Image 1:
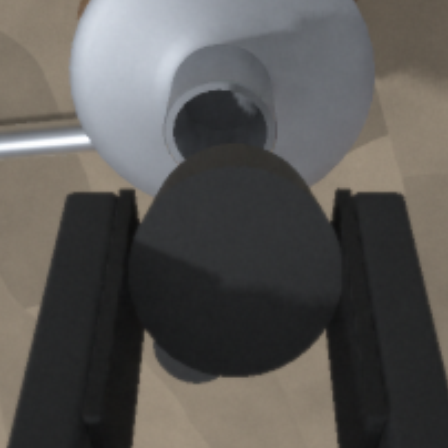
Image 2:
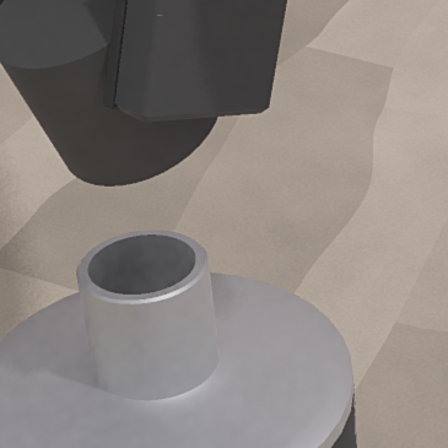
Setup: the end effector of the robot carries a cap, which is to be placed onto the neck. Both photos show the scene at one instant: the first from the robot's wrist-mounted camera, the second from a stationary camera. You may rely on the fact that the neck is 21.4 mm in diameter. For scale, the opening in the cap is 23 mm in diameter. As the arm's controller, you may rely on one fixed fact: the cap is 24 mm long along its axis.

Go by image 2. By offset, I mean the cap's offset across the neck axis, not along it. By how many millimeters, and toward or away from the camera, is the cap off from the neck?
5.4 mm away from the camera.

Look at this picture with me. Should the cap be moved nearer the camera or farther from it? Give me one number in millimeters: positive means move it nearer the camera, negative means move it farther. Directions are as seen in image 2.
+5.4 mm

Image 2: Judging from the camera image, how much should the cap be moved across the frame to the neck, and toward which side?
3.2 mm toward the left

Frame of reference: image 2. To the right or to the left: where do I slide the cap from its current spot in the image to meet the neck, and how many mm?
To the left, 3.2 mm

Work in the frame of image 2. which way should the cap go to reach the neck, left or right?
left

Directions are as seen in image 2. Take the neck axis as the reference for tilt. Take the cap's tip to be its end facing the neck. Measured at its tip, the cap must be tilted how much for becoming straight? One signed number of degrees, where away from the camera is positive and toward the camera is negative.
-11.9°

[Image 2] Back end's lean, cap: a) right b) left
b
